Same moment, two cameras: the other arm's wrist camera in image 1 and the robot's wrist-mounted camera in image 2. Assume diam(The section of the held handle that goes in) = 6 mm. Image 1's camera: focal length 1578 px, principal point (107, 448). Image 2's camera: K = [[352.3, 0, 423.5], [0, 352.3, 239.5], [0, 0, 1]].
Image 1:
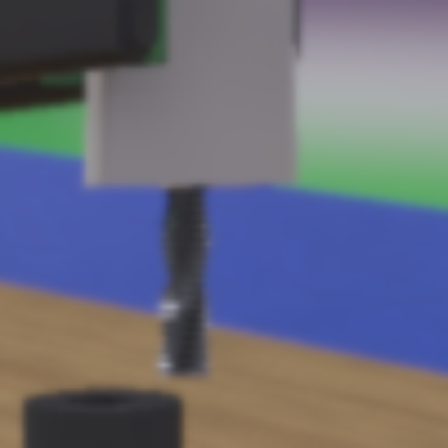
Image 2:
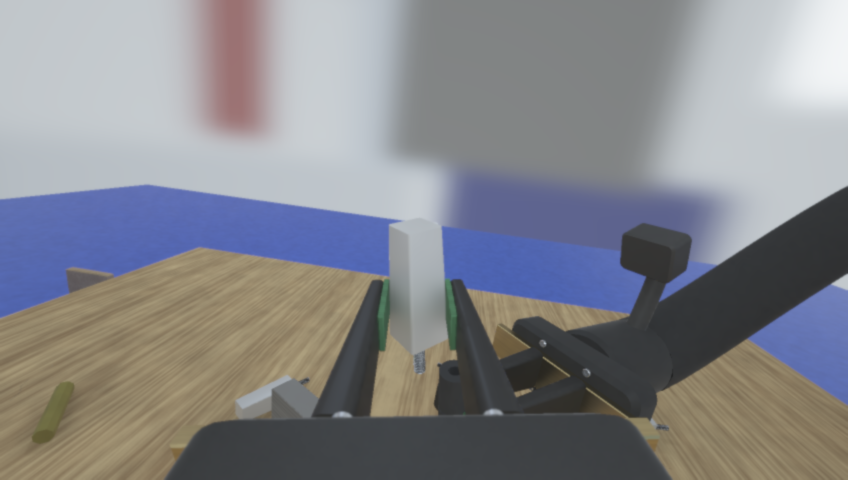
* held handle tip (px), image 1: (184, 375)
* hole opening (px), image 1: (102, 399)
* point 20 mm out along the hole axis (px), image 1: (99, 201)
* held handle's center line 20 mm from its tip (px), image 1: (185, 193)
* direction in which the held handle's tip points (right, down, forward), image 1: [0.00, 0.99, 0.16]
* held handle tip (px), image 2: (419, 370)
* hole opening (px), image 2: (455, 370)
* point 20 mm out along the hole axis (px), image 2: (456, 337)
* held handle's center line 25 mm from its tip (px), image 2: (418, 328)
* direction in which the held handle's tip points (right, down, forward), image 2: [0.02, 0.93, 0.35]
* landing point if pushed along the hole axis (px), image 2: (419, 370)
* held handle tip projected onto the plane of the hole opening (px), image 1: (184, 377)

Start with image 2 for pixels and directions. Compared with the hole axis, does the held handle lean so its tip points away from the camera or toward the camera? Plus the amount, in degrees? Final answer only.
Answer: 0 deg

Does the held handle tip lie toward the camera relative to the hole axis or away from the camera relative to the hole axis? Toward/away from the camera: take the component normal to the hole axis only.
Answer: toward

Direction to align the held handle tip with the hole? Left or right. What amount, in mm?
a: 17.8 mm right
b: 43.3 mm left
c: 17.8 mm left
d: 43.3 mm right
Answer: a

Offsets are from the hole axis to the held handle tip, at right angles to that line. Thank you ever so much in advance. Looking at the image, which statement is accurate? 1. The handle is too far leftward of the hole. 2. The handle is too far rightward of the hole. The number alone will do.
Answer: 1

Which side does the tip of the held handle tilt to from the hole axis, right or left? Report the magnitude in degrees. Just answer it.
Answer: 1 deg right

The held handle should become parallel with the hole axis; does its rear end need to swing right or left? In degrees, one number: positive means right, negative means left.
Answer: 1
